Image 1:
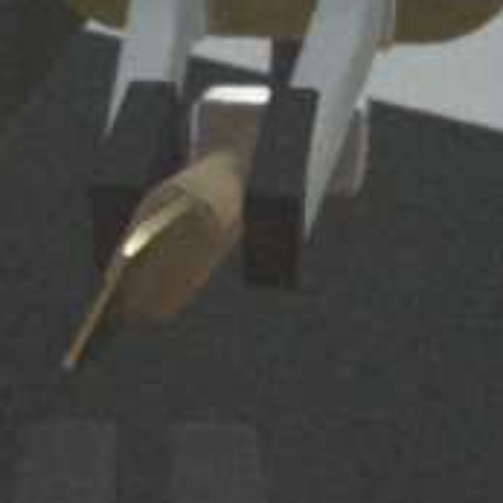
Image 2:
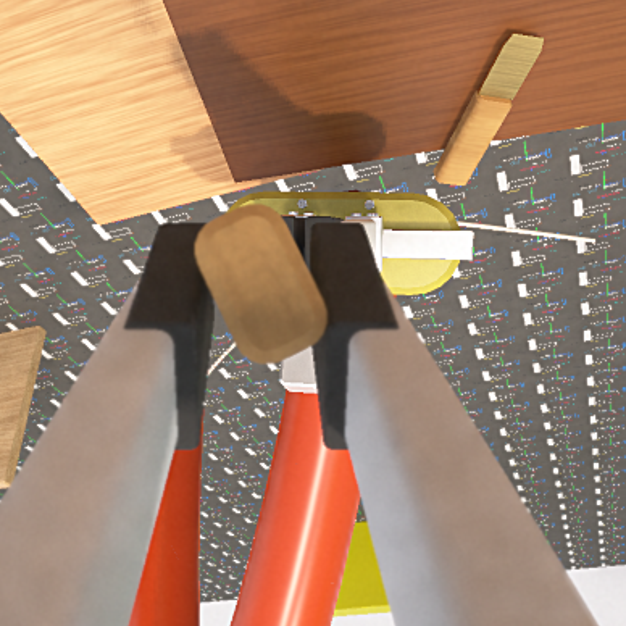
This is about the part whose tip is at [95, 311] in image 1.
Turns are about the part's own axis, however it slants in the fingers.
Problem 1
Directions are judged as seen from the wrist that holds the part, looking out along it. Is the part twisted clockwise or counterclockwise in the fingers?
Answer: counterclockwise
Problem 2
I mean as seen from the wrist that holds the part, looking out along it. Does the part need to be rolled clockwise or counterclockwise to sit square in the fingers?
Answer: clockwise
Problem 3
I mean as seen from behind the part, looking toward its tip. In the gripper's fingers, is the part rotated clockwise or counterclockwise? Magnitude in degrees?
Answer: 26 degrees counterclockwise
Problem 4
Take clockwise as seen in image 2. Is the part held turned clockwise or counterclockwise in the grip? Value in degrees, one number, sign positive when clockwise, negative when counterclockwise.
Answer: -26
